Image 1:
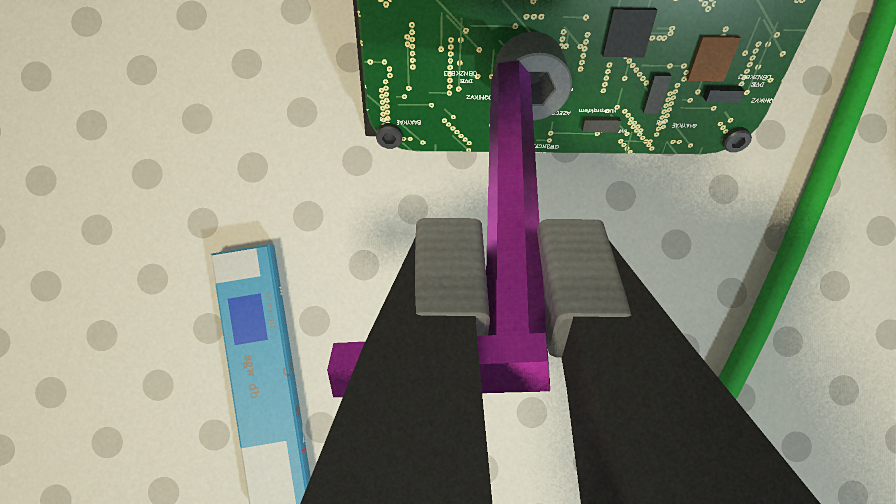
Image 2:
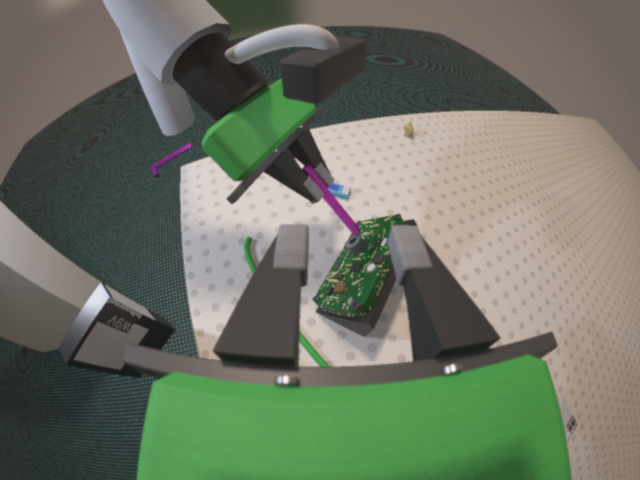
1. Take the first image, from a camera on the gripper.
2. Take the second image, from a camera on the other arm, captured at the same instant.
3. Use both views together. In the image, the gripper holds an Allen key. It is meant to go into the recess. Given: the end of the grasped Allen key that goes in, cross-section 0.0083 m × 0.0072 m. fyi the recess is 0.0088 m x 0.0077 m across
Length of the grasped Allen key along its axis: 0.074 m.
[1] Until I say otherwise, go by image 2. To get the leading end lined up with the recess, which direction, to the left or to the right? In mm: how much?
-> 7 mm left

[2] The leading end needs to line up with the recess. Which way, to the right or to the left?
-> Left

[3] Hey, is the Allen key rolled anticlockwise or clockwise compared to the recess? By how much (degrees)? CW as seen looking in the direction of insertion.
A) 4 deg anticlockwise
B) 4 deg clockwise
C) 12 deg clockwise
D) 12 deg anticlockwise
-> D

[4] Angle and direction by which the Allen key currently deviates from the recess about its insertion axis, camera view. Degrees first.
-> 12° counterclockwise

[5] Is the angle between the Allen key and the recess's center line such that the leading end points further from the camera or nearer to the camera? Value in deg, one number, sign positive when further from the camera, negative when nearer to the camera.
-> -6

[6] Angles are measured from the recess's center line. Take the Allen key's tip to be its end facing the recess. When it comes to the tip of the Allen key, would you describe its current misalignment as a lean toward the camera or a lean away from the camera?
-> Toward
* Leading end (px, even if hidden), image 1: [510, 75]
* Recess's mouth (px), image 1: [534, 89]
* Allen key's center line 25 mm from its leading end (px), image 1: [511, 149]
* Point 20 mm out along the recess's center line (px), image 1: [547, 139]
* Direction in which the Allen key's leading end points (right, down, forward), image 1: [0.07, -0.75, 0.66]
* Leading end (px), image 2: [357, 232]
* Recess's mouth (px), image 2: [352, 240]
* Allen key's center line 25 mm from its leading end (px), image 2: [340, 211]
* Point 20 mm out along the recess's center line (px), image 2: [339, 224]
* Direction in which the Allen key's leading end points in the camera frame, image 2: [0.63, 0.70, 0.33]
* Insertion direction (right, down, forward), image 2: [0.63, 0.65, 0.42]
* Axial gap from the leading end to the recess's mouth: 3 mm
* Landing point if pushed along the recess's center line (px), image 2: [359, 234]
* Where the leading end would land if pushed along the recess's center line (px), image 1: [509, 70]
